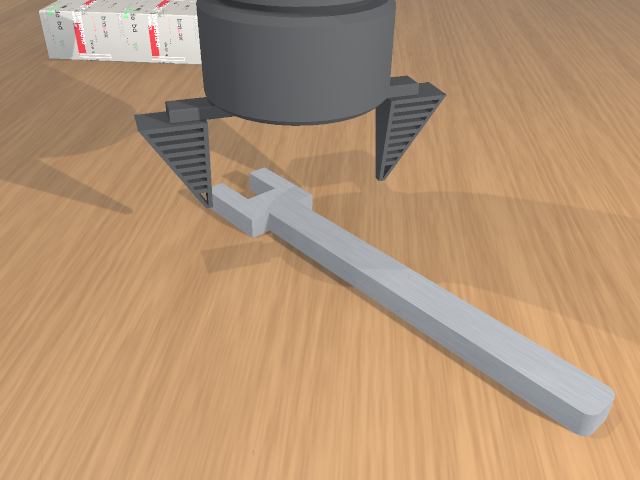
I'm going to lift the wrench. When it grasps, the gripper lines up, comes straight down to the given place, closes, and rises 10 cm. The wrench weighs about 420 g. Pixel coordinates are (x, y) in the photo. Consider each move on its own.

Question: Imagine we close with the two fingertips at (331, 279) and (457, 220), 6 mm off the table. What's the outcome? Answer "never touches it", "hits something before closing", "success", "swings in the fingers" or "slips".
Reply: success

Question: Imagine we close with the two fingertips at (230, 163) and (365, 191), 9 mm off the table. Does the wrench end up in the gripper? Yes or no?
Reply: No

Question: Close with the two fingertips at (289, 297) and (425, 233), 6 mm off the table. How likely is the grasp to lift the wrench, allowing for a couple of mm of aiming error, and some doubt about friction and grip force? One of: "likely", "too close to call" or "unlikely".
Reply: likely

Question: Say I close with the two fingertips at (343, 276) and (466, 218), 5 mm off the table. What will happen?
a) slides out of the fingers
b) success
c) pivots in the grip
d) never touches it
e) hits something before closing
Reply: b

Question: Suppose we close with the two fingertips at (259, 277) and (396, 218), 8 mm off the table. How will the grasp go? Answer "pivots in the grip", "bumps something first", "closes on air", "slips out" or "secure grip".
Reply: secure grip

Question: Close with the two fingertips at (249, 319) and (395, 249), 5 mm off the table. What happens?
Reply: It's held firmly, and lifts cleanly.
